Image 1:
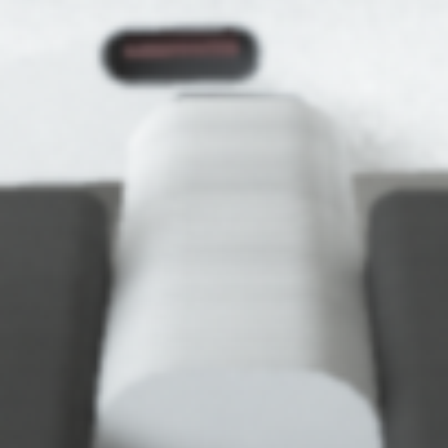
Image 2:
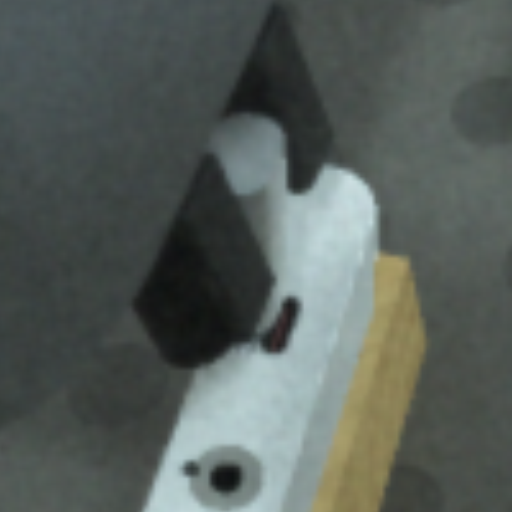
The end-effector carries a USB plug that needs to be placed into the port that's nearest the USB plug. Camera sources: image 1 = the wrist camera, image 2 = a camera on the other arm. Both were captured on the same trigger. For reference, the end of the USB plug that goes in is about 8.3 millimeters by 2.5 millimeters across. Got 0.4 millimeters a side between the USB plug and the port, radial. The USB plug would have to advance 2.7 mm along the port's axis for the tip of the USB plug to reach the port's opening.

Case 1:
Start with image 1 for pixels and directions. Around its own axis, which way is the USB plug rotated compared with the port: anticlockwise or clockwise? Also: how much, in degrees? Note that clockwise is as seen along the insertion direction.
2° clockwise
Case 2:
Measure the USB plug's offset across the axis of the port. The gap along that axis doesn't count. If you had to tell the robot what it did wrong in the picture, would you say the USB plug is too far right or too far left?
I'd say it's too far right.
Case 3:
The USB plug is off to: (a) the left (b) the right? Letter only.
b
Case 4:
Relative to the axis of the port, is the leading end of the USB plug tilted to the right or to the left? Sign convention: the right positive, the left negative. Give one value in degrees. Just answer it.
0
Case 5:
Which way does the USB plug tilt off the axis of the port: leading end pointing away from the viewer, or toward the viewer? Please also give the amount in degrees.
1° away
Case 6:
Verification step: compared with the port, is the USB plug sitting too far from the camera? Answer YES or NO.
YES
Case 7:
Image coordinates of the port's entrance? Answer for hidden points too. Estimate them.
(181, 55)
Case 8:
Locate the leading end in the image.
(239, 111)
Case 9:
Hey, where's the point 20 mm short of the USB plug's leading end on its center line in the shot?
(238, 276)
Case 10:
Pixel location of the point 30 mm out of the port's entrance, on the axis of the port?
(162, 315)
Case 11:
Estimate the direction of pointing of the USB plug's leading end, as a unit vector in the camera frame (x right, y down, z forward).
[0.00, -0.50, 0.87]
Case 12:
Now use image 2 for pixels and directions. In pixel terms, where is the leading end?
(252, 330)
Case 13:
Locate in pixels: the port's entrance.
(279, 324)
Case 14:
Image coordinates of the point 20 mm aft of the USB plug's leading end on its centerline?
(246, 235)
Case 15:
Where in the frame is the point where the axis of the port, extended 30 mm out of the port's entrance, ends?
(271, 178)
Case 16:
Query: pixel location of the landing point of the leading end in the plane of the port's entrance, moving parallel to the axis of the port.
(253, 341)
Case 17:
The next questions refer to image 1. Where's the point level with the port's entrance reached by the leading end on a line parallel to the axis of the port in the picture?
(239, 92)
